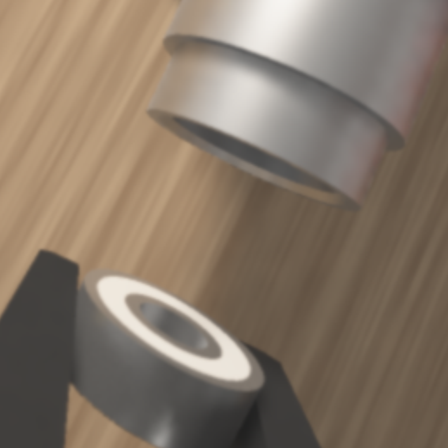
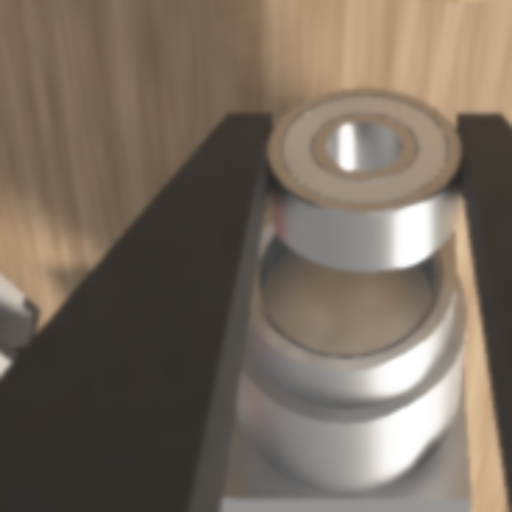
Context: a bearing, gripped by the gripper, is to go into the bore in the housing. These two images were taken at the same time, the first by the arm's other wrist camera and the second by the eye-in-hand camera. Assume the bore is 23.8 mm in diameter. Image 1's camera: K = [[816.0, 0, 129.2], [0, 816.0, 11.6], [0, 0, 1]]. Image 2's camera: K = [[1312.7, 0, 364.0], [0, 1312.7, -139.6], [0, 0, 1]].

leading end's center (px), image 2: (364, 201)
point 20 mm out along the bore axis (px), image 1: (184, 309)
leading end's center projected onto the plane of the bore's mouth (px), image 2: (363, 301)
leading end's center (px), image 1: (173, 325)
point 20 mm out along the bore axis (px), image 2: (346, 177)
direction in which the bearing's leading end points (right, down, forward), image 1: [0.46, -0.89, 0.00]
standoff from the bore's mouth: 21.7 mm
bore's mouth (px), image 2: (346, 268)
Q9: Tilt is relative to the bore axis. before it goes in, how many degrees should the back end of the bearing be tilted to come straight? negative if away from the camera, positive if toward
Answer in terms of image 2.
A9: +13°
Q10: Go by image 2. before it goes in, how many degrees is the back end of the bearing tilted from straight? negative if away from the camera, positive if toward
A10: -13°
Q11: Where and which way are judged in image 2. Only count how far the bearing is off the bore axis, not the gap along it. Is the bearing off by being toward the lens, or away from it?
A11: Toward the lens, 4.8 mm.
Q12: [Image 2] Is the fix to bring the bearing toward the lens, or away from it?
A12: Away from the lens, 4.8 mm.
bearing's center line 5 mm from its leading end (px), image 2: (364, 168)
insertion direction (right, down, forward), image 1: [0.43, -0.87, 0.22]
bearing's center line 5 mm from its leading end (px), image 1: (153, 363)
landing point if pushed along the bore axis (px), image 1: (248, 154)
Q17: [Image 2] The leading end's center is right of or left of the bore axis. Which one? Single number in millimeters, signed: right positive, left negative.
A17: 2.2
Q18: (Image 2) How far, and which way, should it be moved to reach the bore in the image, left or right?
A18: 2.2 mm left
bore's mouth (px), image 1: (249, 160)
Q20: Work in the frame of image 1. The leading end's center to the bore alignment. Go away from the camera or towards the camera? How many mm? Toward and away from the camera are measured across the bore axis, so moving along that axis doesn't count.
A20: away, 5.3 mm
